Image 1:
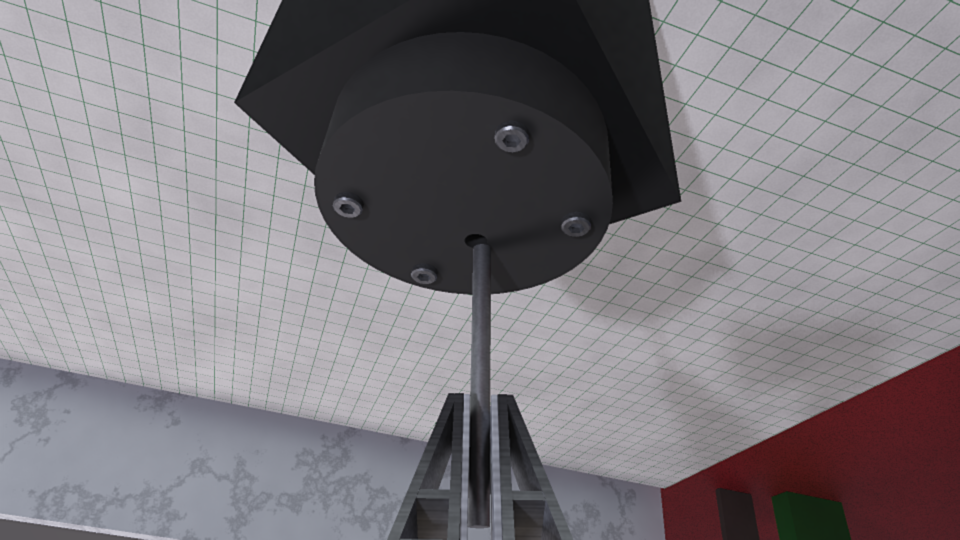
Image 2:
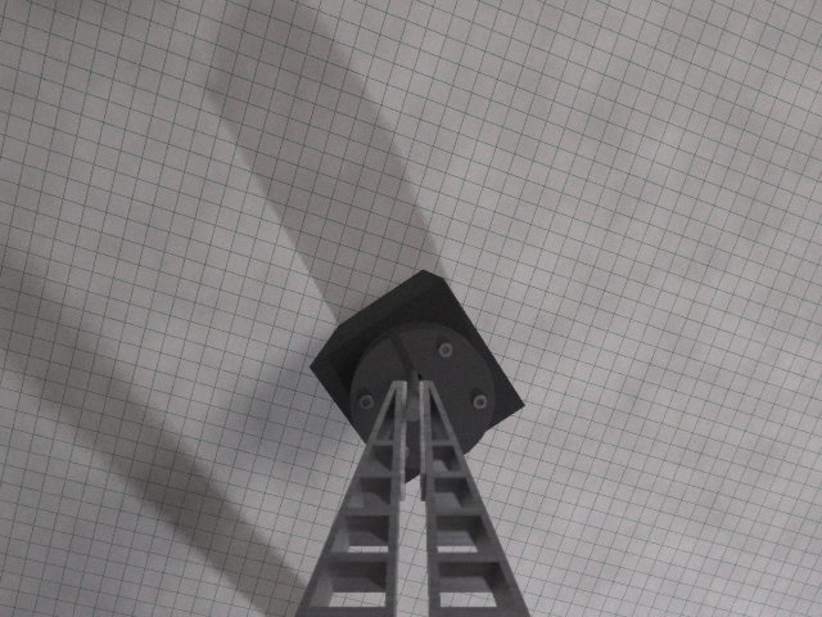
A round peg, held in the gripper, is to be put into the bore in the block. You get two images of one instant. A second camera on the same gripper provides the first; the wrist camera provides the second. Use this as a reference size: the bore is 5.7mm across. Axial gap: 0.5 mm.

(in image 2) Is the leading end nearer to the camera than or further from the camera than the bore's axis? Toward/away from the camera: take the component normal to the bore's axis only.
Nearer

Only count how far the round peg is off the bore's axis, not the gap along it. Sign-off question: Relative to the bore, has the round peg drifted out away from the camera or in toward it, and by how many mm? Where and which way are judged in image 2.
In toward the camera, 2 mm

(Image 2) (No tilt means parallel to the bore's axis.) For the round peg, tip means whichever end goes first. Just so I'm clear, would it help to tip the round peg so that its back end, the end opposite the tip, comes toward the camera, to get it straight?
No

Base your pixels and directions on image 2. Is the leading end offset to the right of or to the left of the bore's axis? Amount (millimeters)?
1 mm left

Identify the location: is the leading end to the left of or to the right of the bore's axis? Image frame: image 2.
Left
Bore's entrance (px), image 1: (476, 241)
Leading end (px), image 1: (482, 248)
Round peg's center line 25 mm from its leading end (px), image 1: (481, 343)
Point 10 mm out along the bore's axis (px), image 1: (472, 274)
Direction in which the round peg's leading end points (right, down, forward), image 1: [0.01, -0.88, 0.48]
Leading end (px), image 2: (412, 375)
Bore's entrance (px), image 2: (416, 379)
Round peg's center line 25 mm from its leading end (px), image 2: (412, 386)
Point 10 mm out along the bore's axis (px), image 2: (417, 386)
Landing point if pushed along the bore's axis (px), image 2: (412, 374)
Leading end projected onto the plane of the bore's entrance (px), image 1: (482, 247)

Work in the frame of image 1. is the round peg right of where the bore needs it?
yes
